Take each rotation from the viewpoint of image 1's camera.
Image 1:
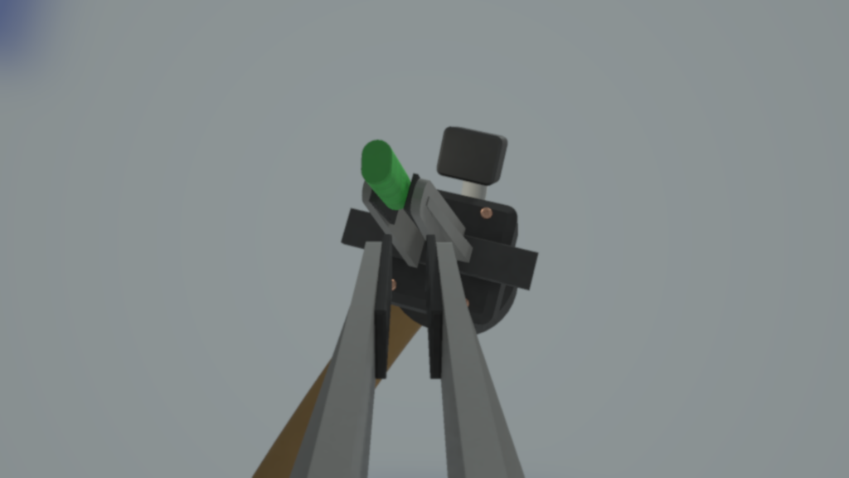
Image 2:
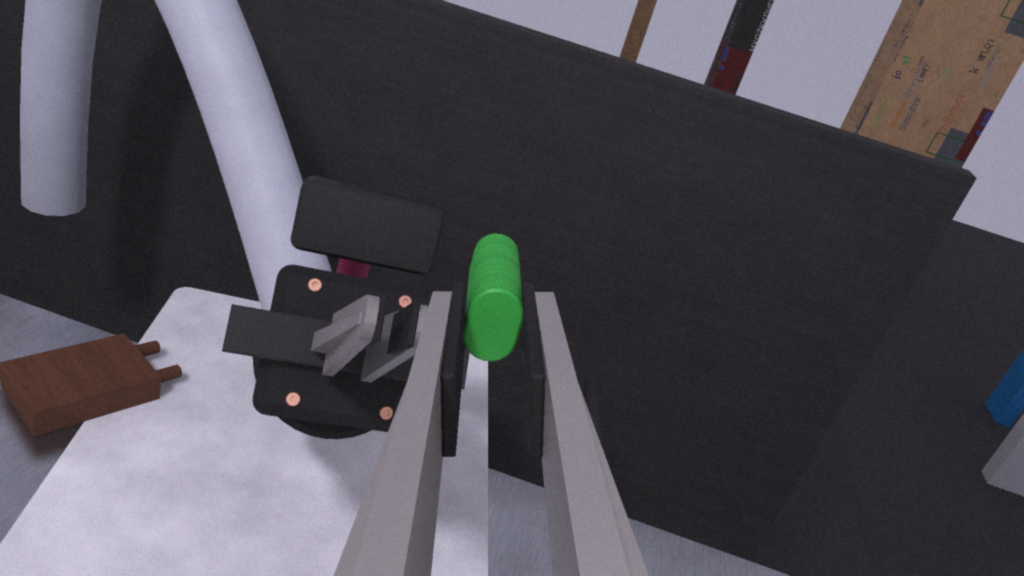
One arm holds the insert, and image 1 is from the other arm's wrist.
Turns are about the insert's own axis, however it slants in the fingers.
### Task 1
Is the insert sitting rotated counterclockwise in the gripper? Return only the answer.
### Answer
Yes

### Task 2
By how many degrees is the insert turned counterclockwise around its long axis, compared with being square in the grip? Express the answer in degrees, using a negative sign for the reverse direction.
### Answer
14
